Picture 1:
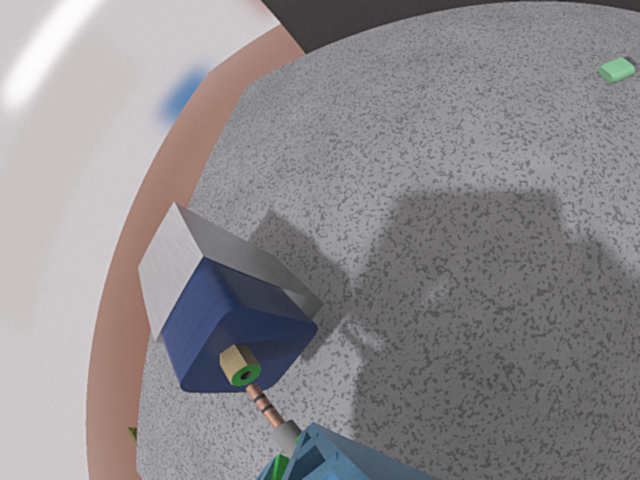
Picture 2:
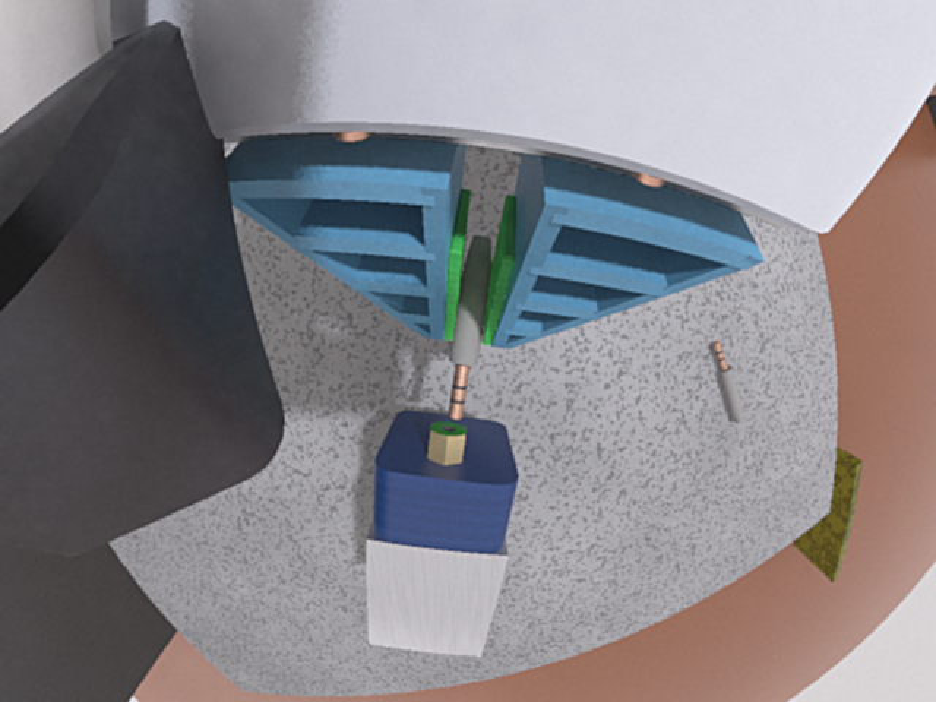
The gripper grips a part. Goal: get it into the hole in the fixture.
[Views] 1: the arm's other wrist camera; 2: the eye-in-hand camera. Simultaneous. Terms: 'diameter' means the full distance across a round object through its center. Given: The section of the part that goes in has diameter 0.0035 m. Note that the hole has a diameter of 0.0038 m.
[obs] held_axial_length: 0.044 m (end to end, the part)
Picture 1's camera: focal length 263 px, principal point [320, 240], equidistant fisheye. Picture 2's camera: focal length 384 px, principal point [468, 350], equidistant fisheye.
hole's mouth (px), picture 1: [246, 375]
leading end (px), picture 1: [250, 385]
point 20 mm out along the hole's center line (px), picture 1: [289, 435]
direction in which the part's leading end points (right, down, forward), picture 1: [-0.64, -0.49, 0.60]
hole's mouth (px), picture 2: [448, 428]
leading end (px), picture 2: [454, 418]
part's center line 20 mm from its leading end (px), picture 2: [467, 337]
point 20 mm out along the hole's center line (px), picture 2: [458, 348]
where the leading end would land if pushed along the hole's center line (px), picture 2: [453, 428]
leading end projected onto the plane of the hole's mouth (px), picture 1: [245, 378]

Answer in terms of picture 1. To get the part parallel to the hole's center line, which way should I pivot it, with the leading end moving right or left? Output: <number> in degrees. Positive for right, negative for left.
1

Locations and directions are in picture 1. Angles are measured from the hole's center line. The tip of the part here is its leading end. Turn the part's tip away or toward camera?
away

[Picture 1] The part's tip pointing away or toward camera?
toward

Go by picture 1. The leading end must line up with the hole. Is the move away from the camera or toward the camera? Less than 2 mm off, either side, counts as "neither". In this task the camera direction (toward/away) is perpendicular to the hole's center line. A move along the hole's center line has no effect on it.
neither

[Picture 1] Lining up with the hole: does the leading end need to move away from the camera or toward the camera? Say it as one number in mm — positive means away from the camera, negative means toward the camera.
-1
